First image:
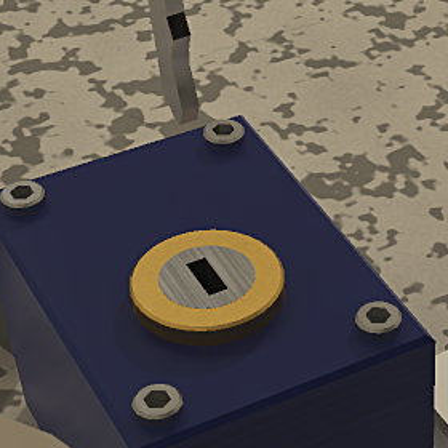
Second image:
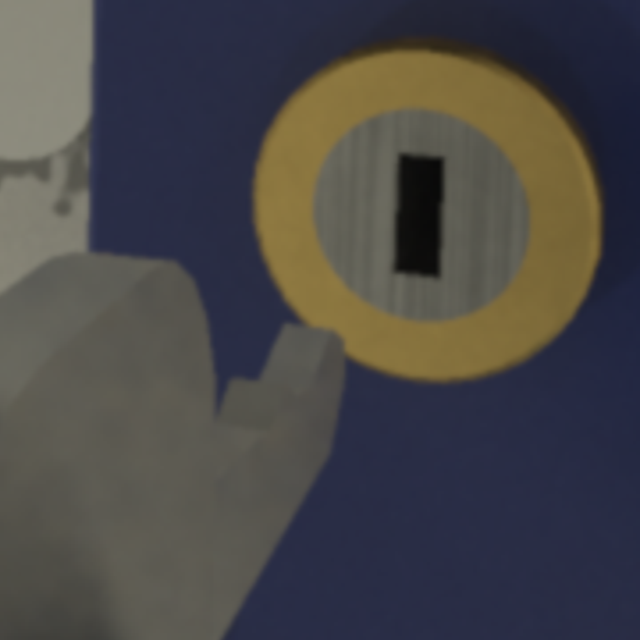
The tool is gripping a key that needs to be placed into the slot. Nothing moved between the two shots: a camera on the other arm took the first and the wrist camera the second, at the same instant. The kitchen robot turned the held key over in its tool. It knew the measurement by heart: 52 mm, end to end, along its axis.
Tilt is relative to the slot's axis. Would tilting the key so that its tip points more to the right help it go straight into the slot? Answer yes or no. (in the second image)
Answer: yes
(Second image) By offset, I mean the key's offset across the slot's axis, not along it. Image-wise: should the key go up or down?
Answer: Up
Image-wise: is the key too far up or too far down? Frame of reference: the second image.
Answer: Too far down
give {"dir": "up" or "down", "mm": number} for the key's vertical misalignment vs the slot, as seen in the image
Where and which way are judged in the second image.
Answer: {"dir": "down", "mm": 1.0}
